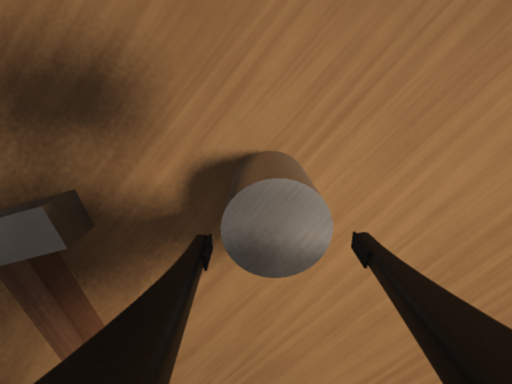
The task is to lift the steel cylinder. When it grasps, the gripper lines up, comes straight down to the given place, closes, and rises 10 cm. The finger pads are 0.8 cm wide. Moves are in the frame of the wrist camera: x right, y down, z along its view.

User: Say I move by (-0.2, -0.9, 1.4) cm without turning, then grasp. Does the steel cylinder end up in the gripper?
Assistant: Yes
